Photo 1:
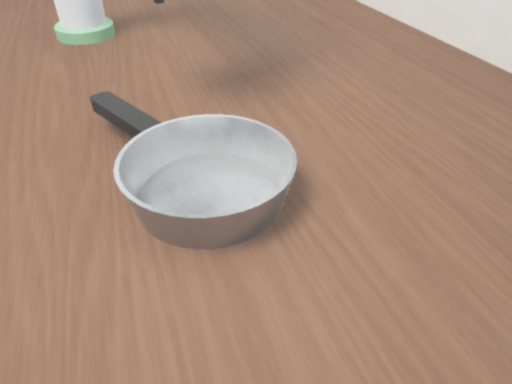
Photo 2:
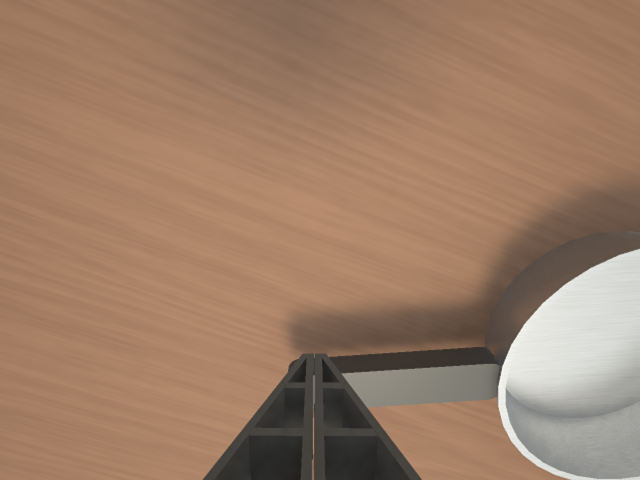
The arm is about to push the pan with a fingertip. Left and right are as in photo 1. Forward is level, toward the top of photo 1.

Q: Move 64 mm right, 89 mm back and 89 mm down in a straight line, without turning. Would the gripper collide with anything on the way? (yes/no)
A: yes
